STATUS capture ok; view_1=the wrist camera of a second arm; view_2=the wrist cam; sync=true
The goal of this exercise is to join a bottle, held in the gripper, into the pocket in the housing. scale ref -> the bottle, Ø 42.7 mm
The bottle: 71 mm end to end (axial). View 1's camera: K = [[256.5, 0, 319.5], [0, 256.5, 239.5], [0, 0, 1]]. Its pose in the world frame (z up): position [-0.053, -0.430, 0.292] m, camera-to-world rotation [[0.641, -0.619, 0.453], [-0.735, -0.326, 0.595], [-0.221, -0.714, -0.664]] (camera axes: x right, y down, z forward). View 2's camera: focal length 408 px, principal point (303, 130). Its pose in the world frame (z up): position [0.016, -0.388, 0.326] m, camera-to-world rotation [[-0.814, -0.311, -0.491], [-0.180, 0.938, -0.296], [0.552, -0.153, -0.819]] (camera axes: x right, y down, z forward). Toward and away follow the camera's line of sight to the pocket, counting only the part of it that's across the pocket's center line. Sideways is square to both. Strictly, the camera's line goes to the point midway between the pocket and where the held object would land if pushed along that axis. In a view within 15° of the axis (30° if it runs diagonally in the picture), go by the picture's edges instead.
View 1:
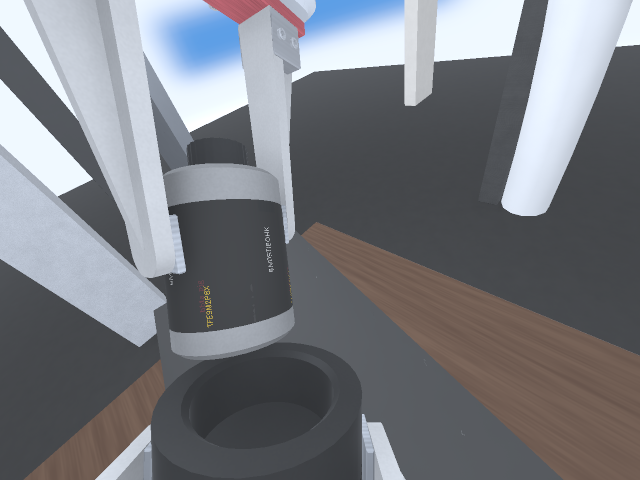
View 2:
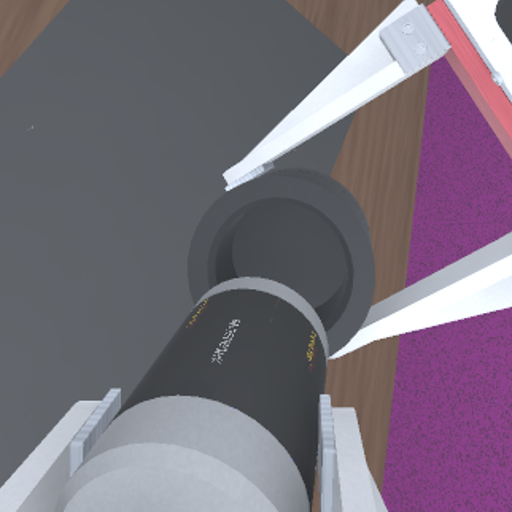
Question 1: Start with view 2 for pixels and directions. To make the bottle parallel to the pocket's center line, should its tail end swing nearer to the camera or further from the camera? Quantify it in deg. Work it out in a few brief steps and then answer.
Leading end at (257, 341)
30 mm back along its center line: (225, 425)
If it were straight, that would be at (225, 407)
The difference has a component of 16.6 px further from the camera
At about 4.29 px/mm, that's 16.6 / 4.29 = 3.9 mm
Its tail end leans asin(3.9 / 30) = 7° that way, so its leading end points nearer to the camera
Final answer: 7 deg nearer
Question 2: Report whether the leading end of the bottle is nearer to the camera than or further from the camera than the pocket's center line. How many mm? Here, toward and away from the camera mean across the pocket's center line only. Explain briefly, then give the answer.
View 2: leading end at (257, 341), pocket at (278, 271)
View 1: leading end at (238, 336), pocket at (265, 385)
Let g be the gap along the axis, d the offset away from view 2's camera, and s the offset to the right in view 2
s ≈ 4.1 mm
In view 2 it looks 20.0 mm out along the axis: 0.36 g + 0.93 d - 0.04 s = 20.0
In view 1 it looks 16.9 mm out along the axis: 0.85 g + 0.5 d - 0.17 s = 16.9
Solving: g = 10.3 mm, d = 17.7 mm
Final answer: 17.7 mm further
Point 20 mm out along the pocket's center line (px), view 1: (264, 324)
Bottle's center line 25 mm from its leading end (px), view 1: (230, 269)
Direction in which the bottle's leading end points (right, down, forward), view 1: [0.12, 0.99, -0.03]
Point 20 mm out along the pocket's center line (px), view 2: (265, 295)
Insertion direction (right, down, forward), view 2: [0.13, 0.02, 0.99]
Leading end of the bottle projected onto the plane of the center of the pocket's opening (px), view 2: (265, 325)
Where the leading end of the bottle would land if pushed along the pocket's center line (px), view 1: (238, 364)
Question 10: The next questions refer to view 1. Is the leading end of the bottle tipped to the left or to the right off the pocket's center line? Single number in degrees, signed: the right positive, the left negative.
5
